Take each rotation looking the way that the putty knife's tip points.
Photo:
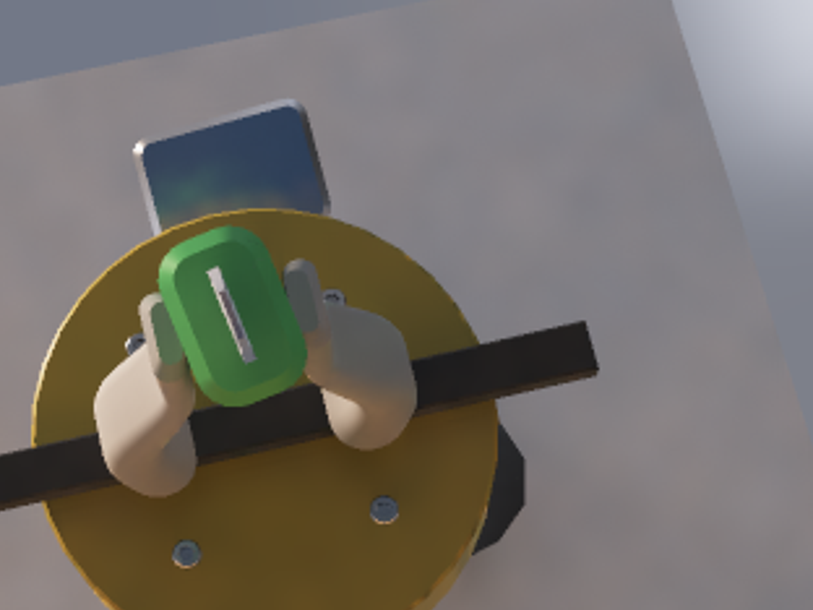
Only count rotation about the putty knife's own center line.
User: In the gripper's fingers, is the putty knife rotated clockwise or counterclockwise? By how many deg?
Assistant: 9° clockwise

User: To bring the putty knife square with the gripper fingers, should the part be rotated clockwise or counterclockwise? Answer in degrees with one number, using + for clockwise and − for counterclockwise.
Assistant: -9
